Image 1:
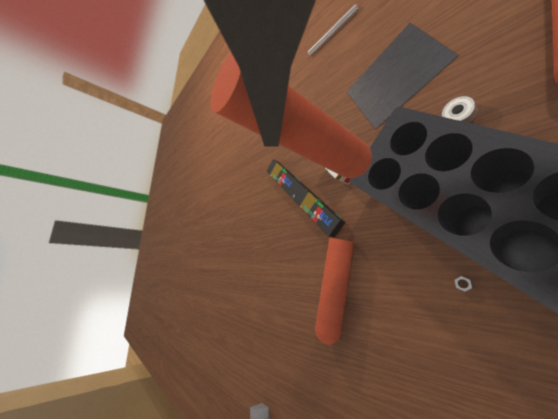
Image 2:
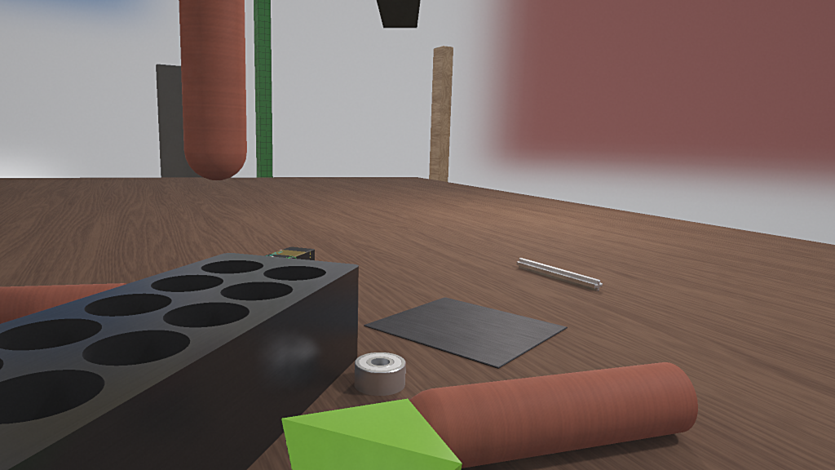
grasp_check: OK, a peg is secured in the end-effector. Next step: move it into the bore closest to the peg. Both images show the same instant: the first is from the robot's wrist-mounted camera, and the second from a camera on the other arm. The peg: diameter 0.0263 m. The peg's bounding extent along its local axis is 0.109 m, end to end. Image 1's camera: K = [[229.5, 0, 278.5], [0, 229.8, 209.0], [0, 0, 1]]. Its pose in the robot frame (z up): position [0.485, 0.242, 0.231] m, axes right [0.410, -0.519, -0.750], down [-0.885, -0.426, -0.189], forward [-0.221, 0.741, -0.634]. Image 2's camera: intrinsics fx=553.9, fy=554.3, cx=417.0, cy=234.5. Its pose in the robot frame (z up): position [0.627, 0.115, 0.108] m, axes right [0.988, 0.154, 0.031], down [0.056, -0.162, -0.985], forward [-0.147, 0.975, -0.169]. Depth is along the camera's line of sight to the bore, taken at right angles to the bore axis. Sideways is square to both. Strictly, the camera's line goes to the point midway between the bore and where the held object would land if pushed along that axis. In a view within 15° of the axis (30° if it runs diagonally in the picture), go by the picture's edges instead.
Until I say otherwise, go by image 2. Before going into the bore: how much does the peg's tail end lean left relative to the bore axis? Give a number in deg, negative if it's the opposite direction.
0
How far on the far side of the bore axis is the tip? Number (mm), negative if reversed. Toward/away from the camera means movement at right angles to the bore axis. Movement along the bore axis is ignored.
-2.9
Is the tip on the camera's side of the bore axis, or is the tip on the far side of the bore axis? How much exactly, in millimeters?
camera's side, 2.9 mm
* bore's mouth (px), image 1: (383,173)
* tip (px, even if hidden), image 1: (361,164)
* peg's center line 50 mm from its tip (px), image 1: (316,137)
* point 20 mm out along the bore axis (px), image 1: (371,166)
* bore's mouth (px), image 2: (232,266)
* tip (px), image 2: (216,179)
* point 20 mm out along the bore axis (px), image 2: (231,224)
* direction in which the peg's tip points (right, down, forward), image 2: [-0.04, 0.98, 0.17]
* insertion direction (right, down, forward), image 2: [-0.03, 0.99, 0.17]
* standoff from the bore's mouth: 40.7 mm
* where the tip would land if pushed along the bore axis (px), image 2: (219,268)
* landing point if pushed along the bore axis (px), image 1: (386,180)
